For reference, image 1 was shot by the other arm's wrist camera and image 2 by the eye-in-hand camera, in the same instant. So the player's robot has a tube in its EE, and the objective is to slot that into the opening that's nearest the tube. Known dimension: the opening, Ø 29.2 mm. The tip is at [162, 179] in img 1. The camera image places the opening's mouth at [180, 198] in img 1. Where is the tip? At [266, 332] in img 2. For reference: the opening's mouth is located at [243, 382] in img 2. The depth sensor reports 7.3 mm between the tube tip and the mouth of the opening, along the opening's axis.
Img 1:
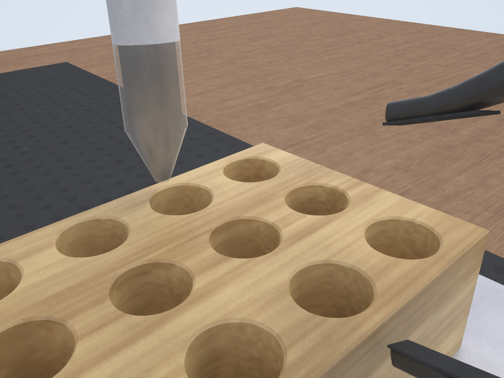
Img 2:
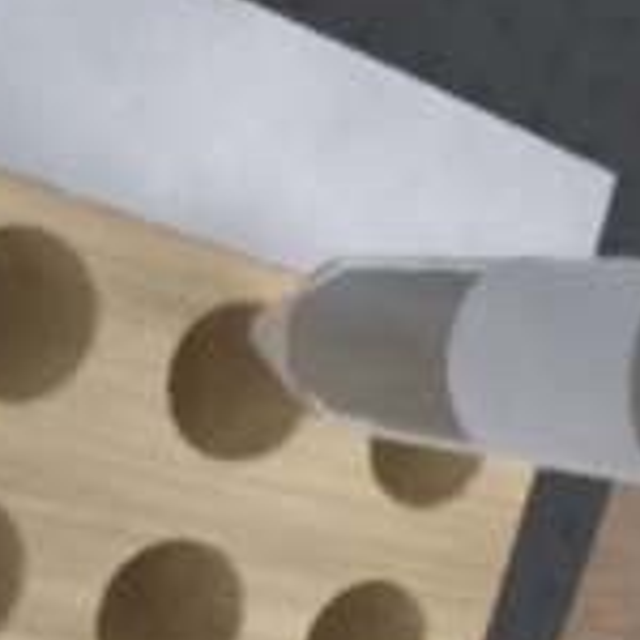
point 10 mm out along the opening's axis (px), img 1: [178, 179]
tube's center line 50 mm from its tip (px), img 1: [149, 70]
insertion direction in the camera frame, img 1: [0.02, 0.88, 0.47]
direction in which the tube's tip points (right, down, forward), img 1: [0.04, 0.93, 0.37]
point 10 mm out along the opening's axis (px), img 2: [271, 391]
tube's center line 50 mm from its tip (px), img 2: [464, 353]
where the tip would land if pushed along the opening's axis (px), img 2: [245, 326]
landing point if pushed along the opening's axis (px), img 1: [164, 193]

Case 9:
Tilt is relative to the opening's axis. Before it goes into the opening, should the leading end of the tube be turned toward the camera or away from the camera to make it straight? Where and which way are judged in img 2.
away

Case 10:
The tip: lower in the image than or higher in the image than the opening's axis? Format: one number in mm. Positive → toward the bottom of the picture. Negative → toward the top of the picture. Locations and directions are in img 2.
-9.5

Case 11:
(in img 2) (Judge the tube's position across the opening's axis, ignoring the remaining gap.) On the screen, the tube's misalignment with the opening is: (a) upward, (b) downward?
(a) upward

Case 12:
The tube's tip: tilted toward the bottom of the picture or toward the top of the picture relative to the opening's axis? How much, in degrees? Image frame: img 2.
down, 5°

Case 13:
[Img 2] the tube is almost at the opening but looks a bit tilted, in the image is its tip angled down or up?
its tip is angled down.
